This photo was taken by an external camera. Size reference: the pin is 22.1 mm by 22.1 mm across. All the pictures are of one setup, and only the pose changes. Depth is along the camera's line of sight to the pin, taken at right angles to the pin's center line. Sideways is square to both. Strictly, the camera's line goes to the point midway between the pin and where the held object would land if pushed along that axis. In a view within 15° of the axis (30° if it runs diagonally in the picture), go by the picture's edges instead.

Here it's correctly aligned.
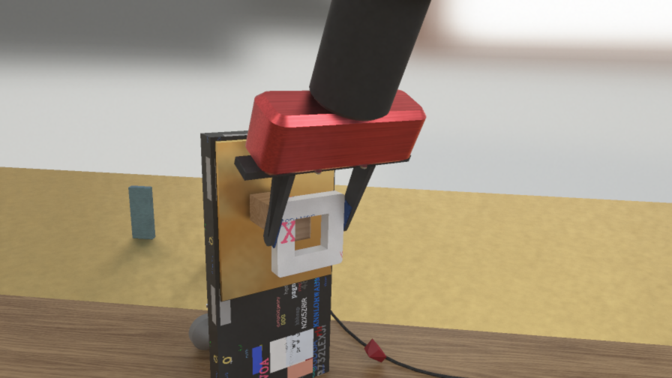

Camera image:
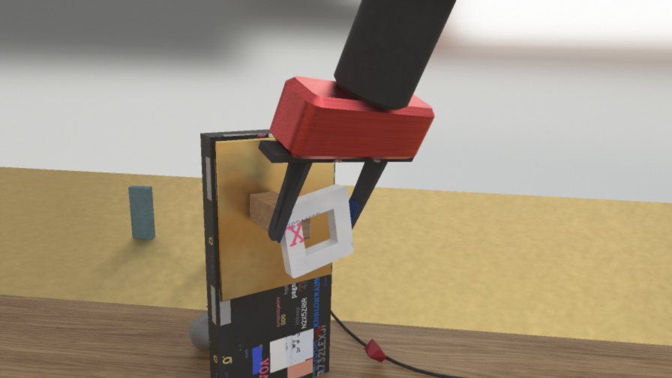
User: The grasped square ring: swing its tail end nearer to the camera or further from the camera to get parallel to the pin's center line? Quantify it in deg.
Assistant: 0.9° nearer
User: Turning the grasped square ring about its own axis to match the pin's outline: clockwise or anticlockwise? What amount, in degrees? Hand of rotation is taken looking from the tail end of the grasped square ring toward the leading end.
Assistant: 10.1° clockwise
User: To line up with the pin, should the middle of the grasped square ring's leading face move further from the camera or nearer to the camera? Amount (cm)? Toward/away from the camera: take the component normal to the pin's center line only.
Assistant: 0.3 cm nearer
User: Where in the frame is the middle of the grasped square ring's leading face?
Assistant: [312, 228]
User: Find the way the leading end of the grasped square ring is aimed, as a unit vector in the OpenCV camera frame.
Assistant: [-0.57, -0.25, 0.79]

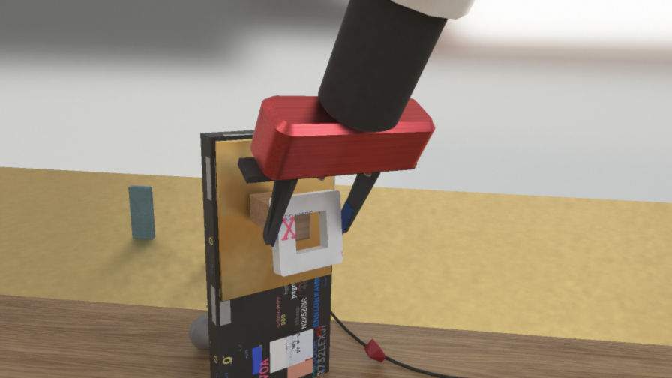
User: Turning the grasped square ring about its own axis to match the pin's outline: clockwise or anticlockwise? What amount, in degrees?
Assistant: 1.4° anticlockwise
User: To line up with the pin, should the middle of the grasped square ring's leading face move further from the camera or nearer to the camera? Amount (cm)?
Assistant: 0.0 cm
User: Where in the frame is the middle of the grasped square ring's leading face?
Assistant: [304, 230]
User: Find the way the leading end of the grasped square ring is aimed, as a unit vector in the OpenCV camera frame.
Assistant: [-0.61, -0.06, 0.79]

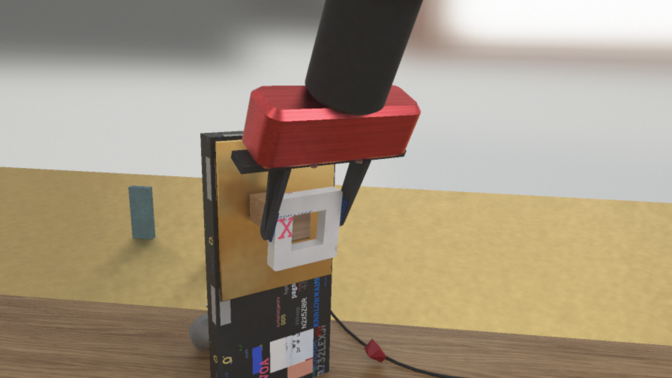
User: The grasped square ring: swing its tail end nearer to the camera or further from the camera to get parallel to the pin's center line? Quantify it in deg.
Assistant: 4.2° nearer
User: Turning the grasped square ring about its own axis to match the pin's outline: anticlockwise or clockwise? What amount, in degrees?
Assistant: 0.0°
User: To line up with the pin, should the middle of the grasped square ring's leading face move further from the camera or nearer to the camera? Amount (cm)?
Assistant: 0.1 cm further
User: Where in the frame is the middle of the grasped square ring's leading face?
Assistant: [301, 225]
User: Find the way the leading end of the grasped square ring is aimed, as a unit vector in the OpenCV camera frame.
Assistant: [-0.57, -0.33, 0.75]

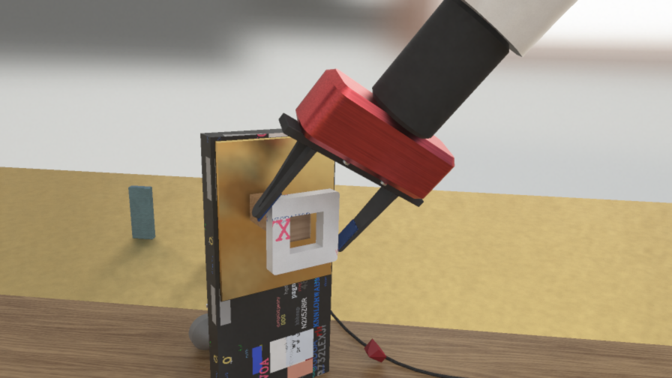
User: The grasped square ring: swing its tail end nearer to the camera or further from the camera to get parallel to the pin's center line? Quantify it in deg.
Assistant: 0.0°
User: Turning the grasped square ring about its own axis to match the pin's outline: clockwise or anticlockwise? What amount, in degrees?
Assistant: 0.0°
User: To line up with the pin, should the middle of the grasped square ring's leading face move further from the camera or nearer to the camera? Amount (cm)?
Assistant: 0.2 cm further
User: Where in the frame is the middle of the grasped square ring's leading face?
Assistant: [300, 228]
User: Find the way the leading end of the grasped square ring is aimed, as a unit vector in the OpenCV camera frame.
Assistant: [-0.56, -0.24, 0.80]

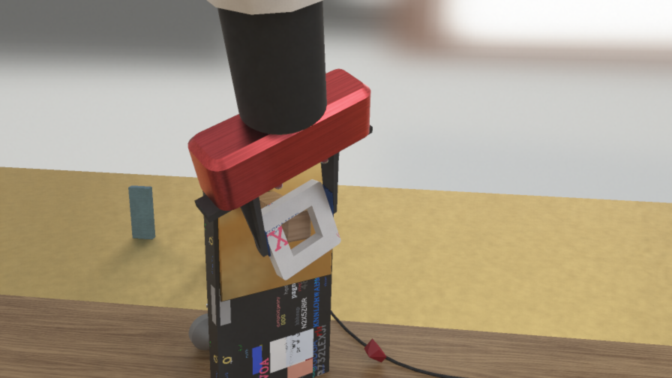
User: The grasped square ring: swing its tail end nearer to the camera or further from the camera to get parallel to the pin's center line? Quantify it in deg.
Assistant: 1.2° nearer
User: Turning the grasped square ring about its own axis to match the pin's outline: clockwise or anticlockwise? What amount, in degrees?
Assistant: 21.4° clockwise
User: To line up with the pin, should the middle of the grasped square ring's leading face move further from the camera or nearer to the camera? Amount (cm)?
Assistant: 0.4 cm further
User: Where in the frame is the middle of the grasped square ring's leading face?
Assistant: [295, 227]
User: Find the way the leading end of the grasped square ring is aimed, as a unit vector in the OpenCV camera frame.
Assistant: [-0.59, -0.21, 0.78]

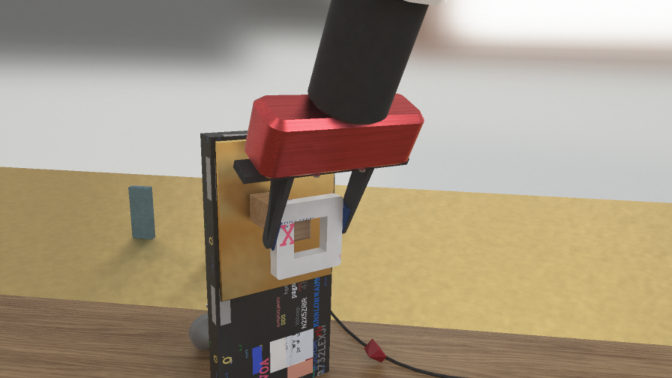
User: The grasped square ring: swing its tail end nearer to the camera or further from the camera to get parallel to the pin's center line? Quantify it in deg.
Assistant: 0.2° nearer
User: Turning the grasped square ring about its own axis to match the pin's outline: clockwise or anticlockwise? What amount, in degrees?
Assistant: 0.0°
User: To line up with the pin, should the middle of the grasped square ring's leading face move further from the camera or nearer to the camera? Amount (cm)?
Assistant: 0.1 cm nearer
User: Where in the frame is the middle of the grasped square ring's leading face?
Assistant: [303, 233]
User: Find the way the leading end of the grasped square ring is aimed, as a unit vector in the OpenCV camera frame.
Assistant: [-0.56, -0.24, 0.79]

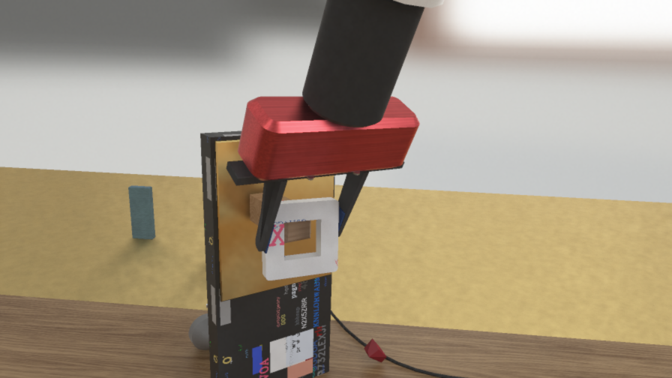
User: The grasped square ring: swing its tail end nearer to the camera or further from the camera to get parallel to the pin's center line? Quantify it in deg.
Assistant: 11.0° further
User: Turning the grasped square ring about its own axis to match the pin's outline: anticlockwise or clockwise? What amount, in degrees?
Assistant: 0.9° anticlockwise
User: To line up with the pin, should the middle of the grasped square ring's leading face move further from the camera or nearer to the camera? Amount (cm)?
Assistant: 0.1 cm further
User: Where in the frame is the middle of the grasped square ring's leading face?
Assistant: [298, 236]
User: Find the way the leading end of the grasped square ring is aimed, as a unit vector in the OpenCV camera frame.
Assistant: [-0.39, -0.19, 0.90]
